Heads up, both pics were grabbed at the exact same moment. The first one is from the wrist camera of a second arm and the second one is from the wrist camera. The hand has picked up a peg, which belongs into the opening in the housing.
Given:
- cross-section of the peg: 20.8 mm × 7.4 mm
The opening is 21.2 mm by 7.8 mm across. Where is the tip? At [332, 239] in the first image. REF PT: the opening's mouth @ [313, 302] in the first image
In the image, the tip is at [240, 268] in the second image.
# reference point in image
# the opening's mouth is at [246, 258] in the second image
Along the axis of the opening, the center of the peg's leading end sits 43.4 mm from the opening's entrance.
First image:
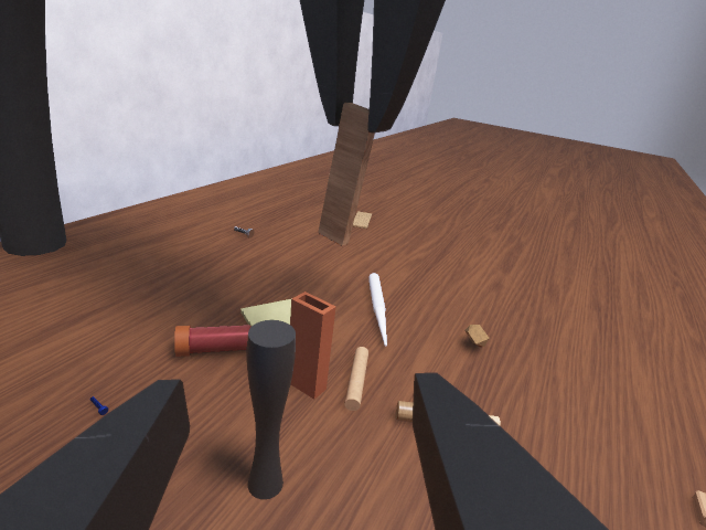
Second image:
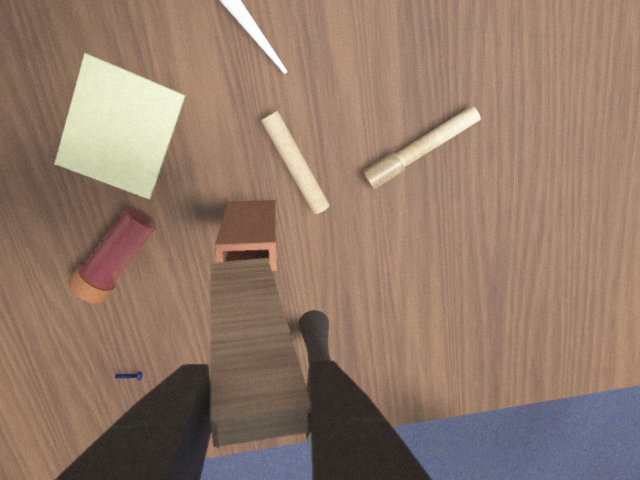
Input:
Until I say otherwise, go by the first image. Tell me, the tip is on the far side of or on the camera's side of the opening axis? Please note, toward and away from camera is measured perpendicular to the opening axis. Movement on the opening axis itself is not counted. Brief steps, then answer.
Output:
The first image: tip at [332, 239], opening at [313, 302]
The second image: tip at [240, 268], opening at [246, 258]
Let g be the gap along the axis, d the offset away from the first image's camera, and s the offset to the right in the first image
s ≈ 8.7 mm
In the first image it looks 42.3 mm out along the axis: 0.85 g + 0.53 d - 0.01 s = 42.3
In the second image it looks 4.0 mm out along the axis: 0.38 g - 0.63 d - 0.68 s = 4.0
Solving: g = 43.4 mm, d = 10.4 mm
Answer: Far side
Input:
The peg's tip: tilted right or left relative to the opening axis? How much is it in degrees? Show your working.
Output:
Tip at [332, 239]
50 mm back along its center line: [348, 166]
If it were straight, that would be at [340, 164]
The difference has a component of 8.0 px right
At about 1.65 px/mm, that's 8.0 / 1.65 = 4.8 mm
Its rear end leans asin(4.8 / 50) = 6° that way, so its tip points left
Answer: 6° left
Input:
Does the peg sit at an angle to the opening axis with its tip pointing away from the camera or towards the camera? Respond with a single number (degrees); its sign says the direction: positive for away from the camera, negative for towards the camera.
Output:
+4
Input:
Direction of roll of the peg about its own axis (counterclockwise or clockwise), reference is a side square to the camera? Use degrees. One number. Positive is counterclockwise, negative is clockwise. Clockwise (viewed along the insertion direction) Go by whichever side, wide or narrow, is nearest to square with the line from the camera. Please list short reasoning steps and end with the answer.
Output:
Across its tip, its midline runs from [321, 232] to [344, 245]
Square to the camera, that would run from [318, 235] to [347, 242]
So it's rolled about 32° clockwise
Answer: -32
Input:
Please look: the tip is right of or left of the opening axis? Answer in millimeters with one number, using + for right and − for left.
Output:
+8.7
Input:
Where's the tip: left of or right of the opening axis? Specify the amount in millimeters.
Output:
8.7 mm right
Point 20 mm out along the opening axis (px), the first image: [316, 276]
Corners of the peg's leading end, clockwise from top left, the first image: [318, 234], [324, 231], [347, 244], [341, 246]
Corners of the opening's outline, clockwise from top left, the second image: [222, 251], [269, 249], [269, 265], [223, 266]
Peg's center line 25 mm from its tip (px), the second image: [244, 298]
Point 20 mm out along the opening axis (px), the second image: [243, 276]
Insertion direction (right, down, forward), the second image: [-0.08, -0.34, 0.94]
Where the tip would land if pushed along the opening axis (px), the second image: [246, 230]
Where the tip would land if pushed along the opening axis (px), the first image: [326, 295]
